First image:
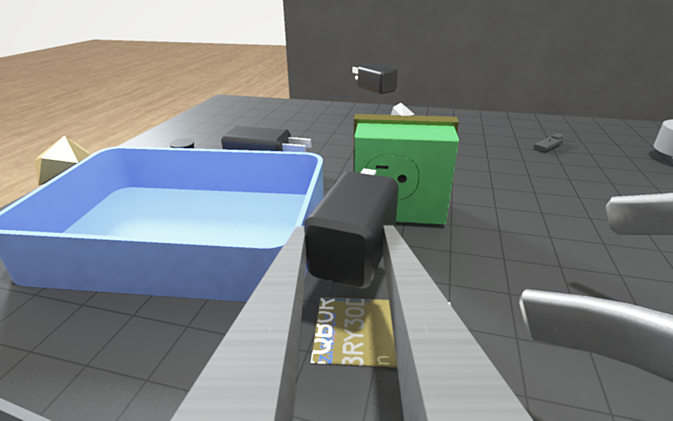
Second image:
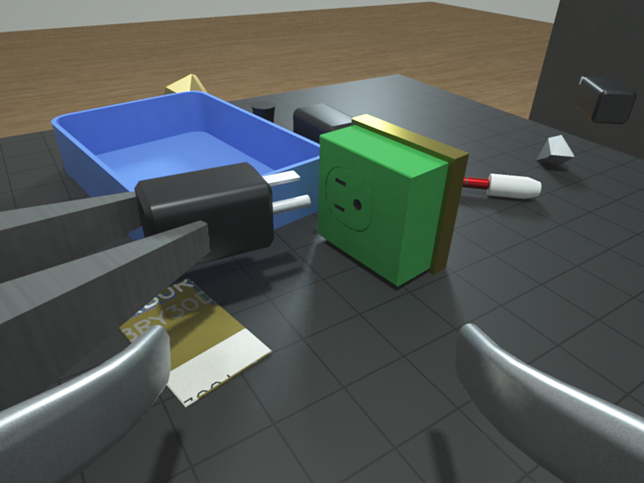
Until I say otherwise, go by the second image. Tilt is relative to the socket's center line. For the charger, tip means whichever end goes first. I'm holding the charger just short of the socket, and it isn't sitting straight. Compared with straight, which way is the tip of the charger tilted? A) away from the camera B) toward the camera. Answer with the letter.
B

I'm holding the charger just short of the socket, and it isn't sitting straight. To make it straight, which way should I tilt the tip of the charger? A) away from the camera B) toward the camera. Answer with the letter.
A

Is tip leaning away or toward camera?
toward

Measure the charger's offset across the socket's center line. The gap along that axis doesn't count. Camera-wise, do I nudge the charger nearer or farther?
nearer

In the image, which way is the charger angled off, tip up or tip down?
Tip down

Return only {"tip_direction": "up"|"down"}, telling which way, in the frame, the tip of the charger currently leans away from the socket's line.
{"tip_direction": "down"}

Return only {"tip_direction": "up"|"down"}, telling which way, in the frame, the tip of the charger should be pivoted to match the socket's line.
{"tip_direction": "up"}

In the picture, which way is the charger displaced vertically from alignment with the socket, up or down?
Up
